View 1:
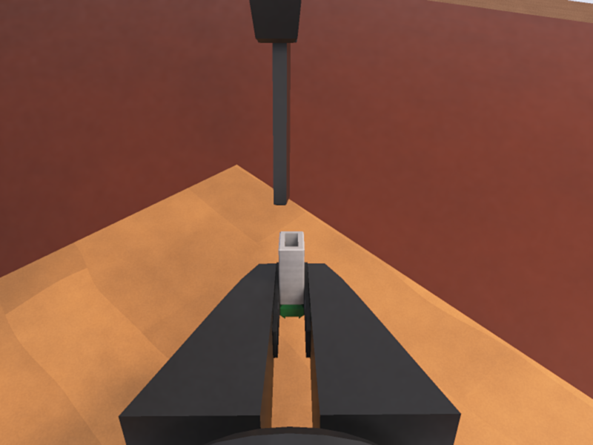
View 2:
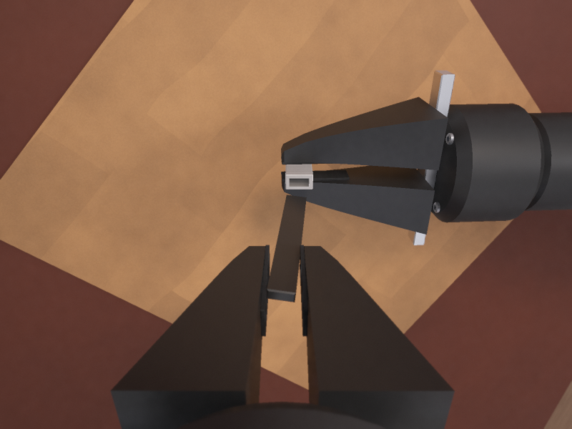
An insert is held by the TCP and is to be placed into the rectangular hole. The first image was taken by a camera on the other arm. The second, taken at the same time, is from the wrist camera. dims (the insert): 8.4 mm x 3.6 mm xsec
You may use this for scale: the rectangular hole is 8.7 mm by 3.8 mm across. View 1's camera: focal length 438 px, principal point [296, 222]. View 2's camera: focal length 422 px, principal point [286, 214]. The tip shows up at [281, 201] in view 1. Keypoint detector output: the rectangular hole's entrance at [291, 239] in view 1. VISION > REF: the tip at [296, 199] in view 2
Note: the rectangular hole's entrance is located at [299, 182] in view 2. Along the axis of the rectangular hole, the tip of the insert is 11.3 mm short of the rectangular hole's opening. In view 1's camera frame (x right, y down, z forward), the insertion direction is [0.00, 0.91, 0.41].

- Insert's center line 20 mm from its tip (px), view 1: [281, 129]
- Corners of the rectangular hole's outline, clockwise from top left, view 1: [285, 233], [297, 233], [298, 246], [284, 246]
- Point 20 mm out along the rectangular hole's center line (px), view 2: [300, 203]
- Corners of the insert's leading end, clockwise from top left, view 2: [287, 195], [305, 197], [304, 203], [286, 201]
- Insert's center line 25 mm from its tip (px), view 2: [291, 229]
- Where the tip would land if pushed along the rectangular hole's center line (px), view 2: [295, 187]
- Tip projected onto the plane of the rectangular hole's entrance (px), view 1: [282, 237]
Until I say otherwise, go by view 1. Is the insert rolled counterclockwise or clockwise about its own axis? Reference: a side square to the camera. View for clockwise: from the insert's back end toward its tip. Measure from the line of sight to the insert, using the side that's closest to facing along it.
Clockwise
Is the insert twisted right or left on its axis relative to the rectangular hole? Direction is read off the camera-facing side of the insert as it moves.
Left
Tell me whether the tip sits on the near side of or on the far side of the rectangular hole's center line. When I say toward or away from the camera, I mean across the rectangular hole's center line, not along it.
Far side
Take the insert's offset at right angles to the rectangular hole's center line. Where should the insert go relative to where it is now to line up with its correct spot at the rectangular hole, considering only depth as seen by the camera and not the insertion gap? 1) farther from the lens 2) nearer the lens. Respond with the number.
2
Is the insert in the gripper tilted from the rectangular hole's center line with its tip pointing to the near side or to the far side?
Near side
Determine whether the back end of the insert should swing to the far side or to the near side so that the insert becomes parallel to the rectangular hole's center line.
Near side
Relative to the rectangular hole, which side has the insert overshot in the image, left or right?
Left
